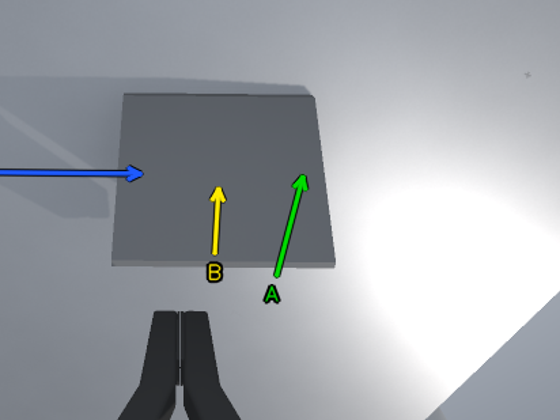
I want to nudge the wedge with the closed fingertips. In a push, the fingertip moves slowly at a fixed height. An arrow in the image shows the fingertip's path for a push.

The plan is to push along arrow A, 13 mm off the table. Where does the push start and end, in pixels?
From (276, 275) to (302, 177)

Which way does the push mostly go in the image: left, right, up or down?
up

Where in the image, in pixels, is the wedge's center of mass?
(218, 179)

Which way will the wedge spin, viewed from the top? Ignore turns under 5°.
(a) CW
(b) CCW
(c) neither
b
